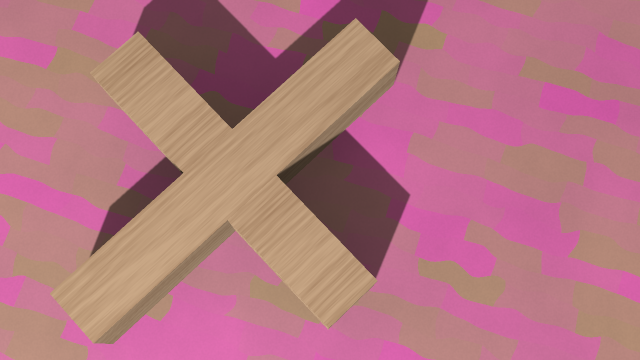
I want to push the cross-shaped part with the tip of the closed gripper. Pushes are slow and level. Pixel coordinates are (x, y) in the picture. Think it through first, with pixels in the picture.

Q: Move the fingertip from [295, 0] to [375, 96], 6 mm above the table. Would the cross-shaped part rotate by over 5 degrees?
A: Center of mass: [233, 181]
Looking along the push, its line passes 60 mm left of the center of mass.
Pushing on the left turns it clockwise.
Answer: Yes.
